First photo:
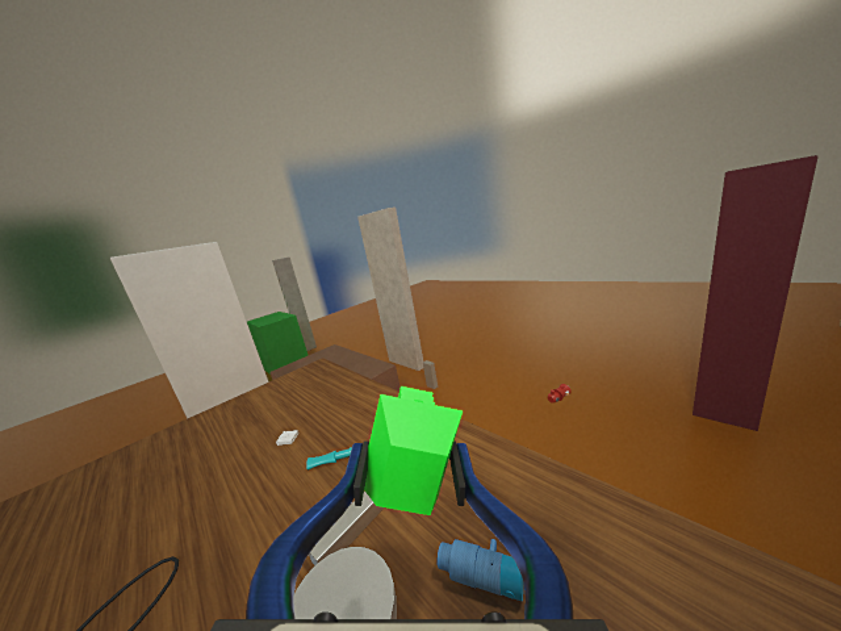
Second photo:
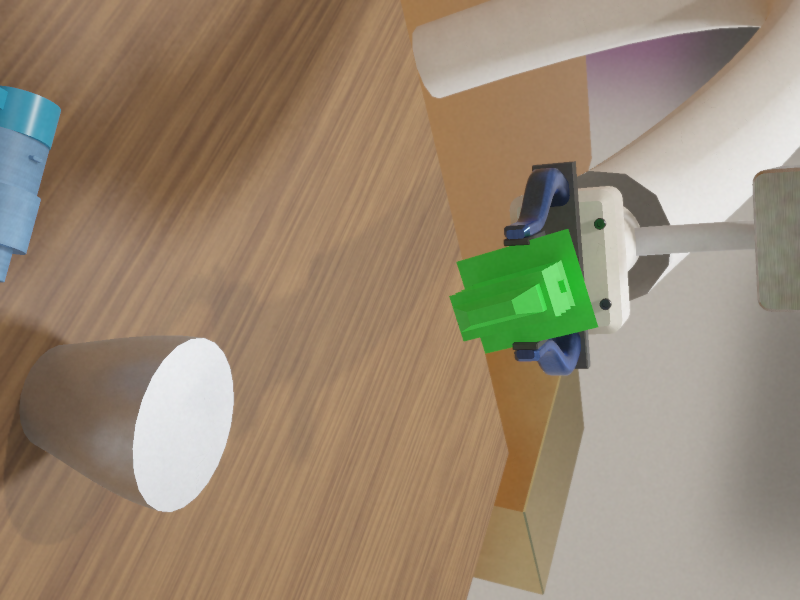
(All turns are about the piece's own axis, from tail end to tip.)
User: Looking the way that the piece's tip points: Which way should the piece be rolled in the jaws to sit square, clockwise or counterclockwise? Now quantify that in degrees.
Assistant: 13° counterclockwise
